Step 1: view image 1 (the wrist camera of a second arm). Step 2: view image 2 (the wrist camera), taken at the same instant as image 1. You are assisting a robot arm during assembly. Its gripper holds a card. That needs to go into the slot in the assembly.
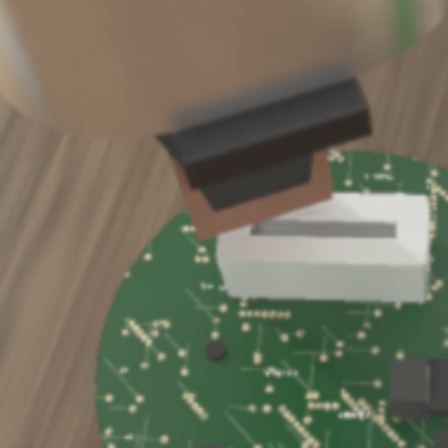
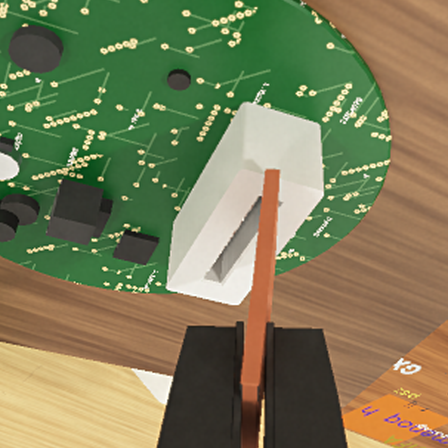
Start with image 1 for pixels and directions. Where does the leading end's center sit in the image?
(264, 215)

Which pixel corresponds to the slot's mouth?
(323, 227)

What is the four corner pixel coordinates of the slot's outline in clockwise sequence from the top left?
(251, 217), (396, 221), (395, 237), (249, 233)

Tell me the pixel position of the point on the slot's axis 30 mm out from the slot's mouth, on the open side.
(306, 130)

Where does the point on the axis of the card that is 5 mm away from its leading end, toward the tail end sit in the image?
(261, 202)

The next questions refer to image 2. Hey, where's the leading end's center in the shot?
(270, 219)

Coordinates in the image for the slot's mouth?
(239, 244)

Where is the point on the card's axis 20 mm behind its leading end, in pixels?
(258, 339)

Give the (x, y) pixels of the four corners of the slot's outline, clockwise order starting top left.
(260, 197), (279, 203), (220, 285), (203, 281)

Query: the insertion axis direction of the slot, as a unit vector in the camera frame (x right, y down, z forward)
[0.02, -0.71, 0.71]

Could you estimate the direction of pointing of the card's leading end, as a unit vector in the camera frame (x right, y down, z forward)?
[0.10, -0.70, 0.71]

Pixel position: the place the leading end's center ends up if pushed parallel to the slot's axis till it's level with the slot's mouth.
(270, 212)

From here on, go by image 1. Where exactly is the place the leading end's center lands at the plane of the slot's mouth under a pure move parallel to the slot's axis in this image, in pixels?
(265, 219)

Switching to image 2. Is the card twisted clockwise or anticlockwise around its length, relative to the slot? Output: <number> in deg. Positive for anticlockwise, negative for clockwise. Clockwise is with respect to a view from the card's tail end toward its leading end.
22

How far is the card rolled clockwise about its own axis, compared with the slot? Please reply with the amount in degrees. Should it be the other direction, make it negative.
-22

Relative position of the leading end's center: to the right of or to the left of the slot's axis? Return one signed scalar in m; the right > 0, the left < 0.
0.0048

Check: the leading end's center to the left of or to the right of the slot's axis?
Right

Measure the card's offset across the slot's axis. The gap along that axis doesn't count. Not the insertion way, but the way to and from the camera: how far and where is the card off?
8.8 mm too close to the camera

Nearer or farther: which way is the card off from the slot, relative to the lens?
Nearer

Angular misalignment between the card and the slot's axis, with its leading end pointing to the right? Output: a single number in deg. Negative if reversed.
5

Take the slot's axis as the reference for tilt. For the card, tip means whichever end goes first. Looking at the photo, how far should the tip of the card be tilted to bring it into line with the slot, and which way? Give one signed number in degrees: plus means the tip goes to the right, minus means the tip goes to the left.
-5°
